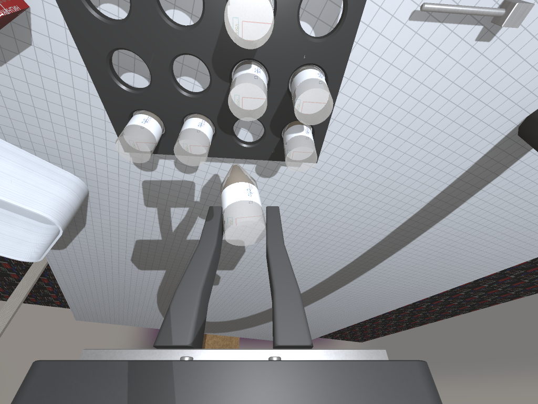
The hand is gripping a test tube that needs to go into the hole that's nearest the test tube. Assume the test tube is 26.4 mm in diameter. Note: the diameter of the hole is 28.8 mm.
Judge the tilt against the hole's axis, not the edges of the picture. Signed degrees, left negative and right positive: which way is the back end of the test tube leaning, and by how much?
+10°

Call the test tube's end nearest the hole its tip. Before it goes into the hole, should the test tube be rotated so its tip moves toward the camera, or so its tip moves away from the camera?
It should be rotated so its tip moves toward the camera.

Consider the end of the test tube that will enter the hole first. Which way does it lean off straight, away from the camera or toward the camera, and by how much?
Away from the camera, 2°

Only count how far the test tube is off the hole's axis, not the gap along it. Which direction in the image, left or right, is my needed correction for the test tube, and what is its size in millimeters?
Right, 7.9 mm

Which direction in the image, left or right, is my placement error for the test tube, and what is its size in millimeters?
Left, 7.9 mm

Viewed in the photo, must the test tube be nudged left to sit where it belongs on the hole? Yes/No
No
